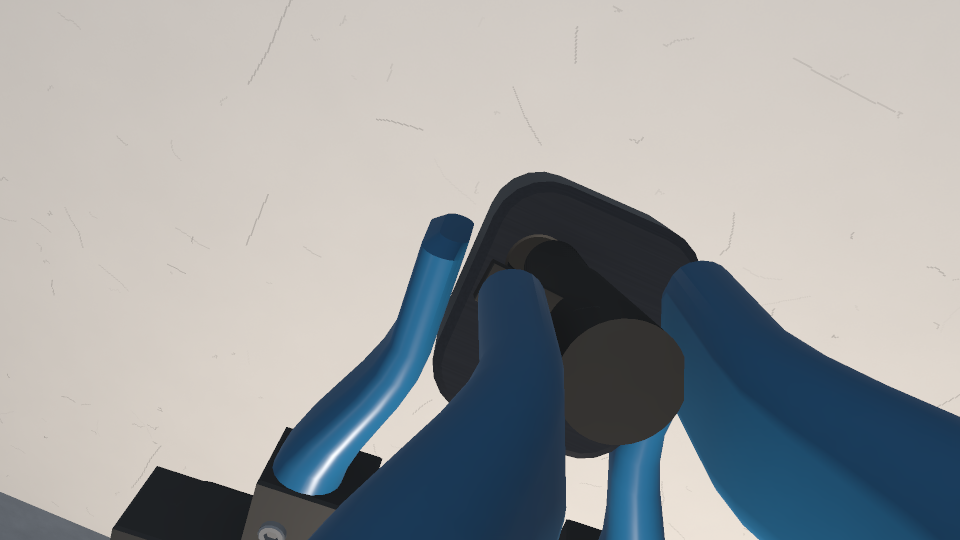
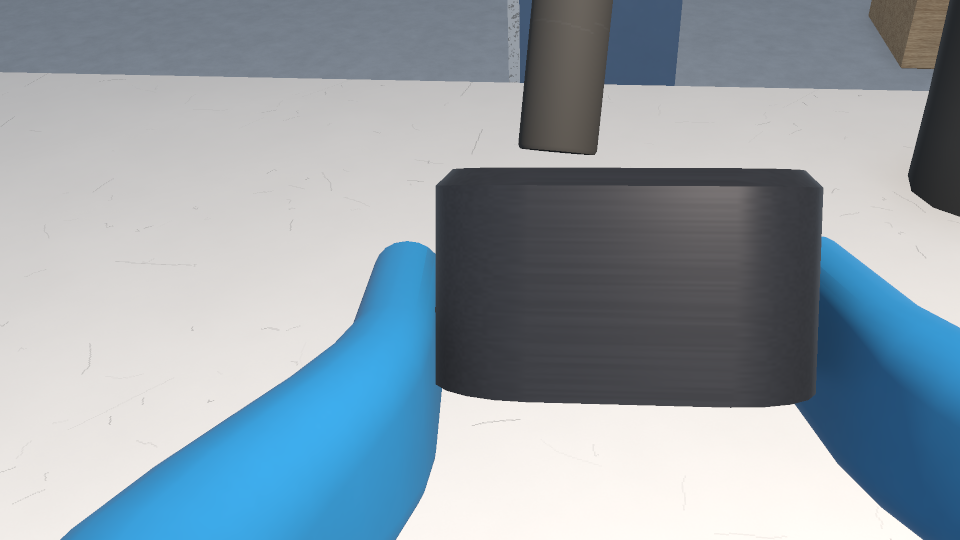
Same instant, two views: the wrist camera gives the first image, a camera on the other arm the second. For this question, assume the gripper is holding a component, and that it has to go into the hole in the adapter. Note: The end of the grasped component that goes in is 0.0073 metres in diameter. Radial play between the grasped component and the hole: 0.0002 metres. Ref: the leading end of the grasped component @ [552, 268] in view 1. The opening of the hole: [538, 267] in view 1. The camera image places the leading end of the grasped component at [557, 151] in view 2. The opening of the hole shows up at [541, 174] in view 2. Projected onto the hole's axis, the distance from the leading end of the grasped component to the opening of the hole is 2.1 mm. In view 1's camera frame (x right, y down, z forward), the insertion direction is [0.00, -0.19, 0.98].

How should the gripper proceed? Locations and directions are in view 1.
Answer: Swing the component's rear end 4° to the left and 3° toward the top of the picture, pivoting on its leading end. Move the component 2 mm to the left. Then slide it straight in.
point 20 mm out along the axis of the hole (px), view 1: [550, 302]
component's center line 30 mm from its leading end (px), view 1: [600, 348]
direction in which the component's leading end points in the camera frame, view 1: [-0.07, -0.25, 0.97]
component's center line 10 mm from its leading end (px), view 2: [568, 41]
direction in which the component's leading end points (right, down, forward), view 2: [-0.09, 0.99, 0.12]
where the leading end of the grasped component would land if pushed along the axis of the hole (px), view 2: [556, 175]
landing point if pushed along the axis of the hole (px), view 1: [551, 265]

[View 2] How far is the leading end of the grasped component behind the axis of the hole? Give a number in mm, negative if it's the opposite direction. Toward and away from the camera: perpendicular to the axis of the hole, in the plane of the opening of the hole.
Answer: 1

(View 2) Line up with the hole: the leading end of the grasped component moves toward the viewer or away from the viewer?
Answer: toward
